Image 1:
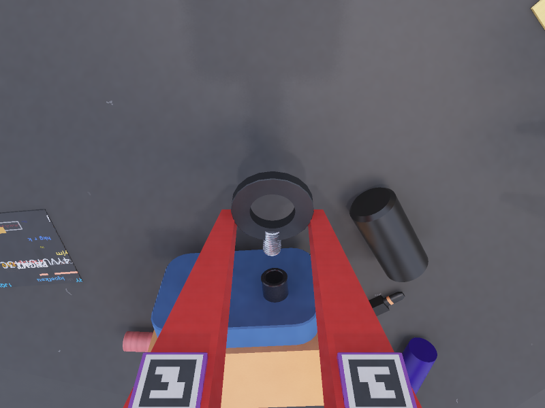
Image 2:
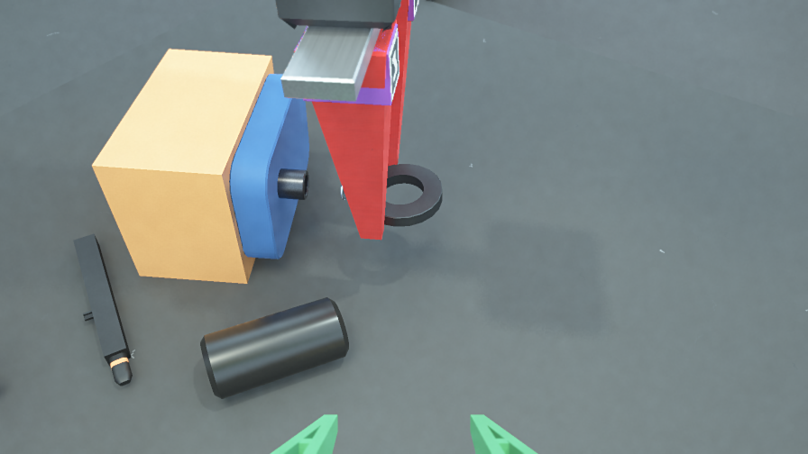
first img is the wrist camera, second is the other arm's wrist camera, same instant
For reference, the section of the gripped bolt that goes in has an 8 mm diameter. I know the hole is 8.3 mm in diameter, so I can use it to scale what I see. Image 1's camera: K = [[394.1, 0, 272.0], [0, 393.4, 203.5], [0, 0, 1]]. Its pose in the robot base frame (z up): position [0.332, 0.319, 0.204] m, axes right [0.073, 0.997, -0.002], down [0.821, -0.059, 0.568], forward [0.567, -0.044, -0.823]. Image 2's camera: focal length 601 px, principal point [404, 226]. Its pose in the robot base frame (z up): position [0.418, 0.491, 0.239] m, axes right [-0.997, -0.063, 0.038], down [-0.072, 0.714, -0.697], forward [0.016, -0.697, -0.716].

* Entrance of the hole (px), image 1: [274, 276]
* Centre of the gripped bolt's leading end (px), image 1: [271, 249]
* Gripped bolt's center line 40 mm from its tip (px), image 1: [272, 176]
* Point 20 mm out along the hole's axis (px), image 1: [270, 243]
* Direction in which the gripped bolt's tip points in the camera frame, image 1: [-0.01, 0.76, 0.65]
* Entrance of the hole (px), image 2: [306, 185]
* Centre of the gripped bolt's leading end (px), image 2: [343, 190]
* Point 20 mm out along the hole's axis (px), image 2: [355, 188]
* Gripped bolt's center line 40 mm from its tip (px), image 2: [440, 195]
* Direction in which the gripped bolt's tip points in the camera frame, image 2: [-0.99, -0.06, 0.15]
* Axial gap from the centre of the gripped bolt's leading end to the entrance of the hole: 15.0 mm
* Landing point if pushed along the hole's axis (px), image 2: [306, 188]
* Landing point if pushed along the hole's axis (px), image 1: [274, 274]
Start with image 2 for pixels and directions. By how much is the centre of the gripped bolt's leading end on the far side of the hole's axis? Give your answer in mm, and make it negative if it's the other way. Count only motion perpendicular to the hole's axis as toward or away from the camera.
+1.0
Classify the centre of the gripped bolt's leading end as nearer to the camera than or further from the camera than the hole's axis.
Further
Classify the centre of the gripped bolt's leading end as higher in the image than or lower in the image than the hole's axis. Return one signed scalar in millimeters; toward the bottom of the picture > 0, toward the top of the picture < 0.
+1.2
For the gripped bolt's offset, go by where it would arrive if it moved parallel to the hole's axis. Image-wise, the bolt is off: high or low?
Low
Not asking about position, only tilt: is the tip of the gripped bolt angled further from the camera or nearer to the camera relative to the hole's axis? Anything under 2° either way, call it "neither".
Further
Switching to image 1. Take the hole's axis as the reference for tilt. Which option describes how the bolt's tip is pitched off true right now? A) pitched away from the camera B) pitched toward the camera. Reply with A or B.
A
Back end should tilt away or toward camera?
away
